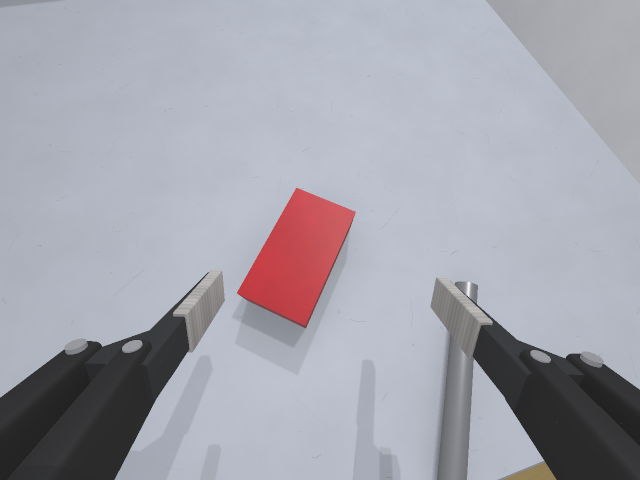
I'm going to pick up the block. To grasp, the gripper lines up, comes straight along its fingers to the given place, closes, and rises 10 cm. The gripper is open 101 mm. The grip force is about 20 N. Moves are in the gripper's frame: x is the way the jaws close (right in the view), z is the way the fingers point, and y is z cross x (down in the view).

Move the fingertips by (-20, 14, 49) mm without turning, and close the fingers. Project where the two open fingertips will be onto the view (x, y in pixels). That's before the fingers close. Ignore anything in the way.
(220, 268) and (370, 273)

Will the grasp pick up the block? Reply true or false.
false

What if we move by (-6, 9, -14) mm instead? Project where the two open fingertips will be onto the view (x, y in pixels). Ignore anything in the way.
(201, 318) and (430, 325)

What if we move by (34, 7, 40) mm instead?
(300, 267) and (457, 272)
